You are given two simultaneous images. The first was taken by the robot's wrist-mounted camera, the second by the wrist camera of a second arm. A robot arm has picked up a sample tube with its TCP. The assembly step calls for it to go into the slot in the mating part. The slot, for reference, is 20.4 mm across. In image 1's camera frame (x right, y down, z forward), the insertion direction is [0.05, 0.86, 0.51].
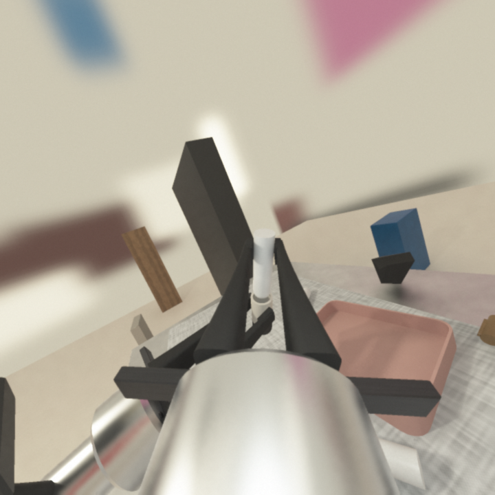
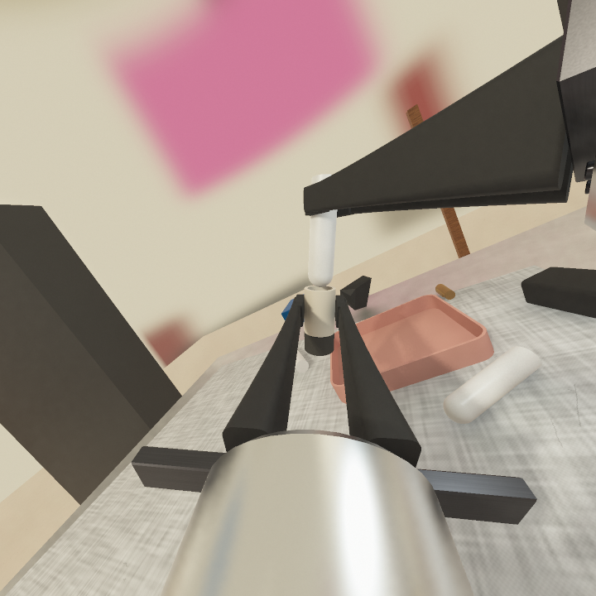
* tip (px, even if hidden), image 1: (261, 295)

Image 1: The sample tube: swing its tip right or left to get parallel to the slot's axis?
right

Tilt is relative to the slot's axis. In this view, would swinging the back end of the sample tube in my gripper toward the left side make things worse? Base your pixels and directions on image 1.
No
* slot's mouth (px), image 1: (261, 296)
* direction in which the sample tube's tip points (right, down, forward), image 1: [0.00, 0.86, 0.51]
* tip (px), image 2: (320, 286)
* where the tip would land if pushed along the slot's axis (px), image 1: (261, 296)
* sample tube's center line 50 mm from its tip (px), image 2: (323, 221)
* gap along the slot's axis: 1 mm
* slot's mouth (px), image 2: (319, 288)
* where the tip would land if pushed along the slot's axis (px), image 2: (319, 288)
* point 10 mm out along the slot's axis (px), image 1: (261, 290)
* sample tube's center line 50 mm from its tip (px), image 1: (263, 259)

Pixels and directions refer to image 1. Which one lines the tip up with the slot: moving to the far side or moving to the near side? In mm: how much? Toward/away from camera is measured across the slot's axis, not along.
0 mm
